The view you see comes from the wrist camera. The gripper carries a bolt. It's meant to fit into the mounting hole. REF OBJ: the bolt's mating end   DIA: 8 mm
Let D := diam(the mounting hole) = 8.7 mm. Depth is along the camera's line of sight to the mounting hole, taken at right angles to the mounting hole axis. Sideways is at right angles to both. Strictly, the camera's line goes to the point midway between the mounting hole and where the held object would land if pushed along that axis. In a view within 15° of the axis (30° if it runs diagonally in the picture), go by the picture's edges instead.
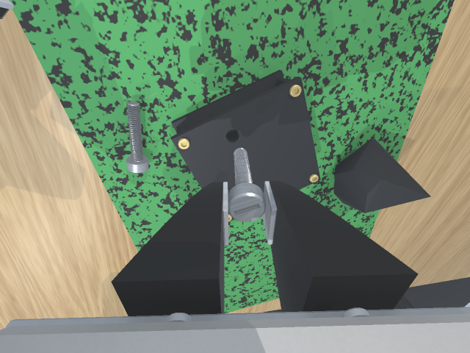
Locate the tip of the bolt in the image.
[240, 153]
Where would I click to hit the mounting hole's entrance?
[232, 136]
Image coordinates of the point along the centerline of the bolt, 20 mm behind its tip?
[242, 172]
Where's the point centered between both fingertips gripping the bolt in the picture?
[245, 198]
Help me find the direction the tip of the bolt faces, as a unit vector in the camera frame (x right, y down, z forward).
[-0.02, -0.54, 0.84]
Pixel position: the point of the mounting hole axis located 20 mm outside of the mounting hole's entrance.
[240, 149]
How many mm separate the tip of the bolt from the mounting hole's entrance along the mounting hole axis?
19.4 mm
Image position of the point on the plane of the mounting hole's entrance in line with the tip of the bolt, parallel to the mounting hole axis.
[233, 140]
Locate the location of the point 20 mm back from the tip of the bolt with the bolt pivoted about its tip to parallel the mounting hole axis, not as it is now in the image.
[250, 171]
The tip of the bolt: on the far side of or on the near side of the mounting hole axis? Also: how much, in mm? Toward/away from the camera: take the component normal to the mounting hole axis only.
2.7 mm to the far side
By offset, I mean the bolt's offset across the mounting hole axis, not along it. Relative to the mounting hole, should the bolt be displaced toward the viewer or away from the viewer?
Toward the viewer
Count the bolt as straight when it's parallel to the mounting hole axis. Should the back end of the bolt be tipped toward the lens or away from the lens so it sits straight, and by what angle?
Away from the lens, 5°
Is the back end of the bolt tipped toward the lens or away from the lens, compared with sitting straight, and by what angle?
Toward the lens, 5°
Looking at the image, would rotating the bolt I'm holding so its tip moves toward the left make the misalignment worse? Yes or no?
No
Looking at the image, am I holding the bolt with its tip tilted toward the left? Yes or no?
No
